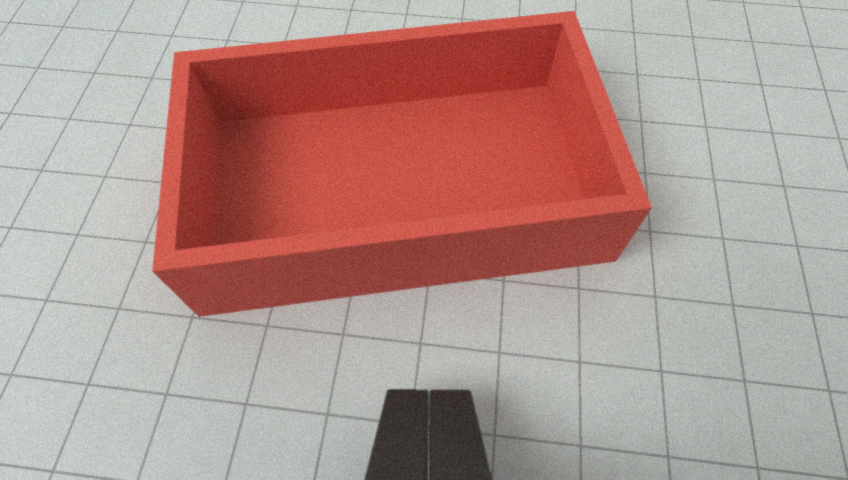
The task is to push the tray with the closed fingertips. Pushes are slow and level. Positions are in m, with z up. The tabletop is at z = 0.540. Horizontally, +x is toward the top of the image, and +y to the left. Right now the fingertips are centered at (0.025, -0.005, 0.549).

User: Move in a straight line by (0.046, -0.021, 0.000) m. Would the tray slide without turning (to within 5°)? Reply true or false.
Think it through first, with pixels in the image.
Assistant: The push goes from (428, 416) to (518, 216).
In the image, it goes mostly up.
The center of mass is at (395, 165).
The push's line passes right of the center of mass.
Pushing up, right of the center of mass, turns it counterclockwise.
Answer: false

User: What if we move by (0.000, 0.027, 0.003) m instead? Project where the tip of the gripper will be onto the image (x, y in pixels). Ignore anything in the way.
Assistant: (289, 413)

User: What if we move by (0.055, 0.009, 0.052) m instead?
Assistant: (372, 7)

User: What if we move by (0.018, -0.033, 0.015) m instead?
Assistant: (606, 300)

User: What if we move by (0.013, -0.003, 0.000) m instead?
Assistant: (444, 351)
